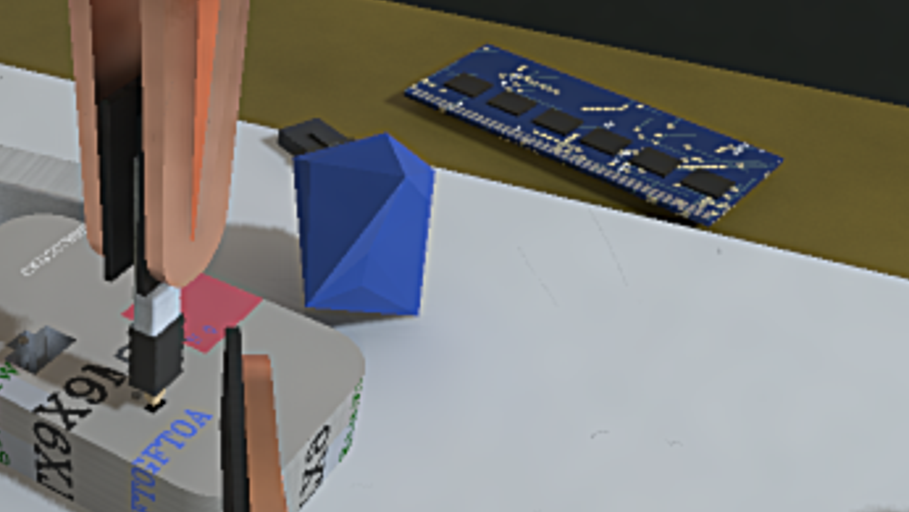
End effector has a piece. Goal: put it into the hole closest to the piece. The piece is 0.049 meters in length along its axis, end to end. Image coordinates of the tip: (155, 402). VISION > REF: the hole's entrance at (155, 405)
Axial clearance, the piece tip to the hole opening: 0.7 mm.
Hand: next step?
It's lined up and straight, so slide it straight in.

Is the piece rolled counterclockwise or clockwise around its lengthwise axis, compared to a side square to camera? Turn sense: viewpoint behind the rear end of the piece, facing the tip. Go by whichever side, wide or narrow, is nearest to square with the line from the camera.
clockwise

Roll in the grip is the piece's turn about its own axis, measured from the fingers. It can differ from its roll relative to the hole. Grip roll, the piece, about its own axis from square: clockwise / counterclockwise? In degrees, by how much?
Hard to tell from this view: somewhere between 36° clockwise and 8° counterclockwise. I'd look again from closer, or from another side.

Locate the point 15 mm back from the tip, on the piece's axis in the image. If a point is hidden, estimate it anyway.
(156, 335)

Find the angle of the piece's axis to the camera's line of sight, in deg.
48

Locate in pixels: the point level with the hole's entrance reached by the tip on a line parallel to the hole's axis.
(155, 405)
